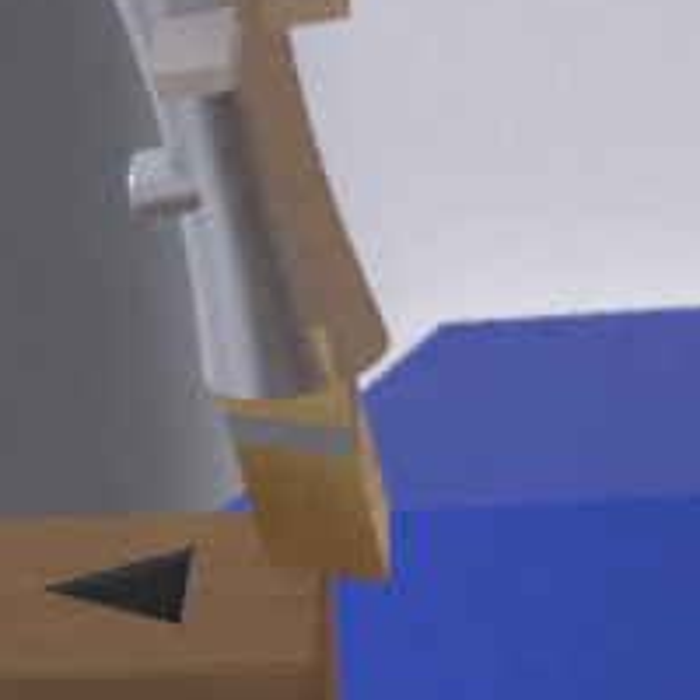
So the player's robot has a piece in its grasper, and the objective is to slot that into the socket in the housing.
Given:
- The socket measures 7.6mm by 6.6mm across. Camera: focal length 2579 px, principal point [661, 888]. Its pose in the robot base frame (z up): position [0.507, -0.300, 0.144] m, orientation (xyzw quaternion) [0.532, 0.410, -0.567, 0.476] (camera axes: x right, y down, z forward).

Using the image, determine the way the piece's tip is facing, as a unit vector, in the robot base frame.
[0.57, -0.82, -0.04]

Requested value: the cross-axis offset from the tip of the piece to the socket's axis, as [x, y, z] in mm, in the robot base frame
[-0.6, 1.0, 10.6]

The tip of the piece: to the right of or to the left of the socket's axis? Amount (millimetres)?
10 mm right

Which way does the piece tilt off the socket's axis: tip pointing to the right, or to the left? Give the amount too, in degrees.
10.1° right

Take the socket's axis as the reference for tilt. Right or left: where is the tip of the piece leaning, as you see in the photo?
right

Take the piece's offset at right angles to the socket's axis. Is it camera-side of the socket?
Yes.

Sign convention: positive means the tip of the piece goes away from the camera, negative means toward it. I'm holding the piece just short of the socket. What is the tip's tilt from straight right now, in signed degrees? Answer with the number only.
6.7

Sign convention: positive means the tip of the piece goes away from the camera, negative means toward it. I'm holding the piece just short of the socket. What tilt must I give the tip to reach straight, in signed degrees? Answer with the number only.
-6.7

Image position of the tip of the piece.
[348, 552]

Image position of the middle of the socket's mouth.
[140, 586]

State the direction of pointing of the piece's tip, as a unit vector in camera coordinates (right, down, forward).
[0.14, 0.73, 0.67]

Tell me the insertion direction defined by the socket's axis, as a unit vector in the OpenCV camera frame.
[-0.02, 0.83, 0.56]

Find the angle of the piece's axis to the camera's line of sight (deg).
56.8

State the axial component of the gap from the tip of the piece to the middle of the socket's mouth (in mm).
2

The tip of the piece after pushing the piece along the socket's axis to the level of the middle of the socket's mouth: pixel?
[351, 593]
